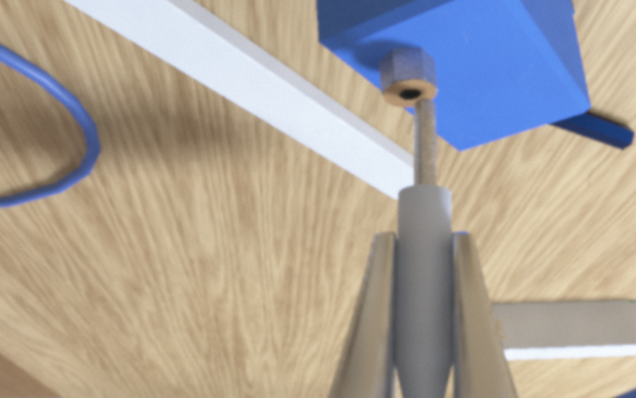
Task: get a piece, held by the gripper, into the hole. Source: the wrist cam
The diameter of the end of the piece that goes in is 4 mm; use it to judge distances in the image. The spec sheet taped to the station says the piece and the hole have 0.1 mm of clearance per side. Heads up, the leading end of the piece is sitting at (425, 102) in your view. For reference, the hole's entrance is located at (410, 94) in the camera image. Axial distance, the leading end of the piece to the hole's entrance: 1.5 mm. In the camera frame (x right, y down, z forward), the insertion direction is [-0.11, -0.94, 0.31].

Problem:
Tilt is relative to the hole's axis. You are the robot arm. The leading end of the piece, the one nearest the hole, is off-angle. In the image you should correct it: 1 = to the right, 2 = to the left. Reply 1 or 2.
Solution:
2

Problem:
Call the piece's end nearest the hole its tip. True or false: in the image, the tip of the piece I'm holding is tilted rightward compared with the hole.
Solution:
True

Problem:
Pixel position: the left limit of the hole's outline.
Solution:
(398, 95)

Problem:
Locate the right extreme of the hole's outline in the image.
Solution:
(421, 92)

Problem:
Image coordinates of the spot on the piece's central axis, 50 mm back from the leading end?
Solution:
(423, 381)

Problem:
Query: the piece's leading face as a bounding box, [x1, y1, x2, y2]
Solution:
[417, 98, 432, 105]

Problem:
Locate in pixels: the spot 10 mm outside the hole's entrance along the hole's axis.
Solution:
(415, 144)

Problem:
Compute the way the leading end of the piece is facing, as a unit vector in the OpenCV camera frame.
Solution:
[0.00, -0.95, 0.31]

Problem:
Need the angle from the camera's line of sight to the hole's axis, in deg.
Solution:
60 deg

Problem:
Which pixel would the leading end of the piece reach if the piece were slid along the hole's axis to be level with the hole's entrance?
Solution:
(424, 94)

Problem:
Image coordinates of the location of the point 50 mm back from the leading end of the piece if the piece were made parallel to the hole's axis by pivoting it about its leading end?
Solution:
(457, 380)
